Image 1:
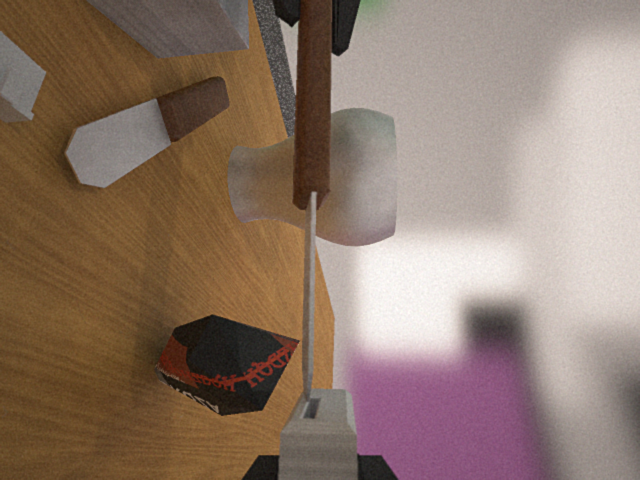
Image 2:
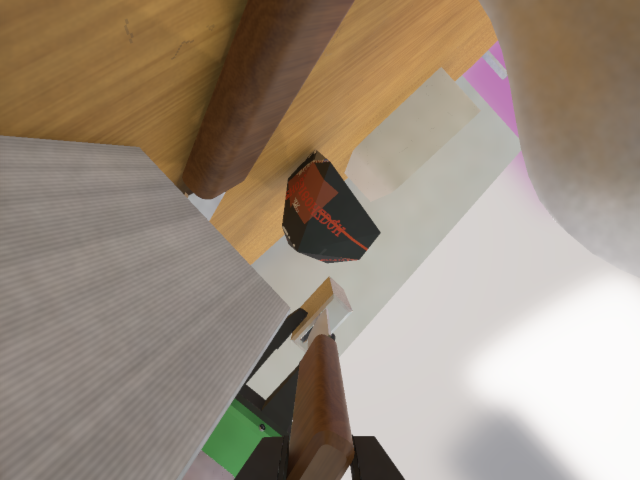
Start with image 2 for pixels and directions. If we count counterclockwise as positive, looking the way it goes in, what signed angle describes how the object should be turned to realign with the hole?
-11°

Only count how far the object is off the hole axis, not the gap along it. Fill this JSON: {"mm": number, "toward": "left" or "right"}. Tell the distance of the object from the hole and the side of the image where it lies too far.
{"mm": 2.5, "toward": "right"}

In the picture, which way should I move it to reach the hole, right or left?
left

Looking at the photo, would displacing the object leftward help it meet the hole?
Yes

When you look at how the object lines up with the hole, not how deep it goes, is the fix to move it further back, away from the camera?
Yes

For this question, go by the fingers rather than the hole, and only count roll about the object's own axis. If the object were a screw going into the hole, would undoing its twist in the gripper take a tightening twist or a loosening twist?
It would take a loosening twist of 32 degrees.

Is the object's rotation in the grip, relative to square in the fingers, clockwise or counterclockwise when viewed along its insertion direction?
Clockwise

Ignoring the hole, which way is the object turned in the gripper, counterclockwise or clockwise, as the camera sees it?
It's turned clockwise in the gripper.
